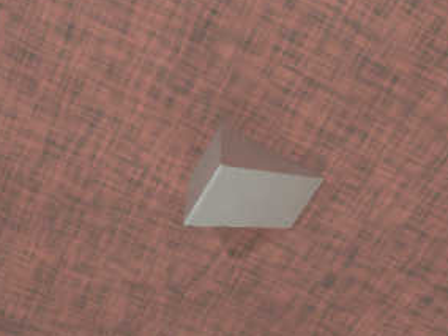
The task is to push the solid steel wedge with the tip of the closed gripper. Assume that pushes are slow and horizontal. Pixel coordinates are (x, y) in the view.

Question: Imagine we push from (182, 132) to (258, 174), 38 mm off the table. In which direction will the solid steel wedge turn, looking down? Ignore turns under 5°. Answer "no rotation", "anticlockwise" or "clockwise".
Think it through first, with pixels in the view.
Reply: In the view, it goes mostly right.
The center of mass is at (242, 183). Projected to the push's height, it's at (243, 203).
The push's line passes above the center of mass.
Pushing right, above the center of mass, turns it clockwise.
Answer: clockwise
